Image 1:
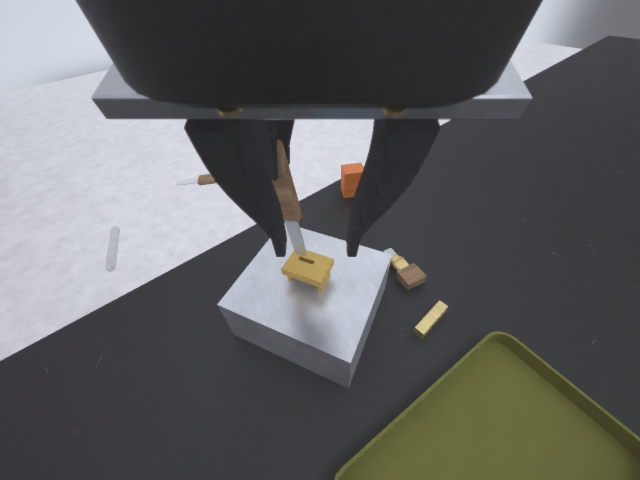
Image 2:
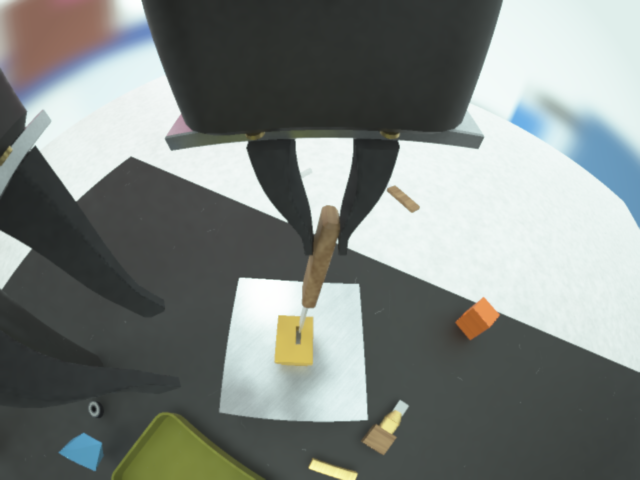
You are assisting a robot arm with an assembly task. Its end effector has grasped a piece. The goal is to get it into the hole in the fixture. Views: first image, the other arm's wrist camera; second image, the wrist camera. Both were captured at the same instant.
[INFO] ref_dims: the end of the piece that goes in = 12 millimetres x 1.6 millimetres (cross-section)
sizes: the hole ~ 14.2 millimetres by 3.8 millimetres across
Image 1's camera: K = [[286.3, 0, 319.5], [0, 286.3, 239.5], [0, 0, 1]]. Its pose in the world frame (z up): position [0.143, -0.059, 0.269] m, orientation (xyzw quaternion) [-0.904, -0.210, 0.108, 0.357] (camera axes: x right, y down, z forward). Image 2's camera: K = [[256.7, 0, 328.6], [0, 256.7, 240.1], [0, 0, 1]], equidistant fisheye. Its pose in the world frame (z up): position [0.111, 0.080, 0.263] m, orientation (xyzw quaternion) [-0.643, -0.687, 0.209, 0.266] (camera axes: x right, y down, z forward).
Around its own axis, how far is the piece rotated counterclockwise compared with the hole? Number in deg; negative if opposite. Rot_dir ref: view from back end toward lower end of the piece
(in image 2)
0
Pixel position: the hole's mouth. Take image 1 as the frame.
(306, 260)
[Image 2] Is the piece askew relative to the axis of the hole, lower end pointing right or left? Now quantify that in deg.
Left, 9°
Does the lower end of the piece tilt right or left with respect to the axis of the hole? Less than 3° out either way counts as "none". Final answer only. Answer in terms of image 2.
Left
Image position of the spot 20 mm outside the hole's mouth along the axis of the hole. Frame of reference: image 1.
(304, 244)
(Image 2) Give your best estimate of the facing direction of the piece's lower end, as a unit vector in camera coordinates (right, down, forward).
[-0.23, 0.79, 0.57]
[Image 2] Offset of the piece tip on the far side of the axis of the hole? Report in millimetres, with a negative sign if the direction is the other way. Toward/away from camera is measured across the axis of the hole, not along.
5
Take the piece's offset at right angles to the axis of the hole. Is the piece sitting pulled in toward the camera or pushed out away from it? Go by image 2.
Pushed out away from the camera, 5 mm.
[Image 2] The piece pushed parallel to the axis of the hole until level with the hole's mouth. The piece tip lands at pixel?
(299, 329)
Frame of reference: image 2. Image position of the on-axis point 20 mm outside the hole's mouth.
(298, 326)
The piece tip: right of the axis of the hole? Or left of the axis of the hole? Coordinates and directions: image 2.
Right
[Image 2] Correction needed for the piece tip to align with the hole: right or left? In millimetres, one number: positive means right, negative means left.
-1
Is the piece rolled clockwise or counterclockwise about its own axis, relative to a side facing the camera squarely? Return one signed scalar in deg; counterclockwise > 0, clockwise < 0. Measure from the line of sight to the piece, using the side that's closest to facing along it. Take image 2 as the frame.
11
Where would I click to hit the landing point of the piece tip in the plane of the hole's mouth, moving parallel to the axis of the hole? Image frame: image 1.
(301, 257)
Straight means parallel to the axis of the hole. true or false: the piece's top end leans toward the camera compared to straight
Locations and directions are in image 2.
false
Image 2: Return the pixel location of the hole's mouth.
(298, 335)
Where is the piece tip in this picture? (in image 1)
(301, 255)
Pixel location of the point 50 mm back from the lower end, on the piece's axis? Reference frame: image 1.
(285, 203)
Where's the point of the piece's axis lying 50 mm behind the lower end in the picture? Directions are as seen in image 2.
(312, 281)
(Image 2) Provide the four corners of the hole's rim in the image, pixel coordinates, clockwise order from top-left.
(296, 326), (301, 326), (300, 344), (295, 344)
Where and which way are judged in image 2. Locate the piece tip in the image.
(299, 327)
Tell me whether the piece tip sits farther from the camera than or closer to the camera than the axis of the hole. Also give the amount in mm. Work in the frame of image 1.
Farther, 3 mm
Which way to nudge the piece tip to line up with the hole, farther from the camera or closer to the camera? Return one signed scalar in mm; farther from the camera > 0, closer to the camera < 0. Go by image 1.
-3
